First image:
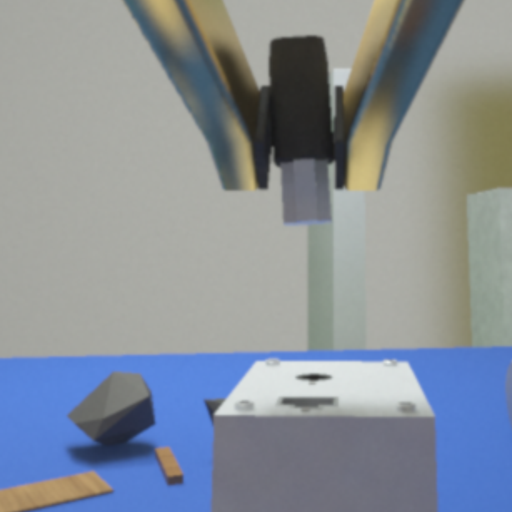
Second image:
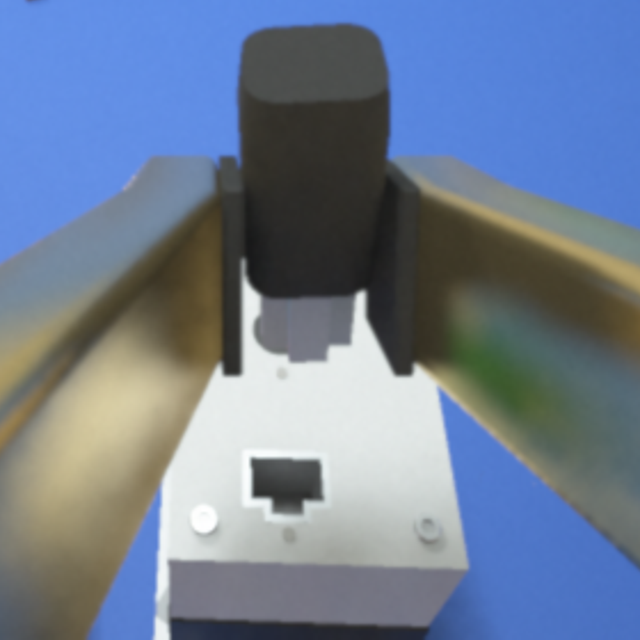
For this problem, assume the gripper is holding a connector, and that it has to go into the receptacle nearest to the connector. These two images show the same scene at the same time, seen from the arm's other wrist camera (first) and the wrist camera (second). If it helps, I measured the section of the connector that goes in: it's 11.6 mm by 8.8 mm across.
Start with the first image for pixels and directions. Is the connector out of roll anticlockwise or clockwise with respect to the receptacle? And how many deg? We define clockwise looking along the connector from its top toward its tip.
Anticlockwise, 2°
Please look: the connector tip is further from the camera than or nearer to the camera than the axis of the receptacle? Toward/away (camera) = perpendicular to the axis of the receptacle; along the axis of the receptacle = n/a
Further
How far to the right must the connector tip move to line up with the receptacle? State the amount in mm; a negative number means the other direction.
0.2
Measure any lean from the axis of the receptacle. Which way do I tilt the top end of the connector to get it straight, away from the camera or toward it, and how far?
Toward the camera, 3 degrees
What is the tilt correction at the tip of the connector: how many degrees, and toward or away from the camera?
3° away from the camera
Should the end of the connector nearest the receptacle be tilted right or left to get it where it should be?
left
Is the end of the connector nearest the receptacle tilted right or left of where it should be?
right
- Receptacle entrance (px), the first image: x=307, y=401
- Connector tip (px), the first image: x=308, y=223
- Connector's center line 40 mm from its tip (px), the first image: x=298, y=67
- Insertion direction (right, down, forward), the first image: [0.00, 0.99, -0.17]
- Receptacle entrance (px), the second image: x=286, y=478
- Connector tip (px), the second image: x=304, y=326
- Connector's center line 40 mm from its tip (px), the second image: x=311, y=108
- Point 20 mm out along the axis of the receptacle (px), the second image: x=296, y=425
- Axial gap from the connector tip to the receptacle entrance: 39.8 mm
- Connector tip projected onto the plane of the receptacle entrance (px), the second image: x=282, y=449
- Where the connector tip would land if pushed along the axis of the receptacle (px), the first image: x=307, y=396
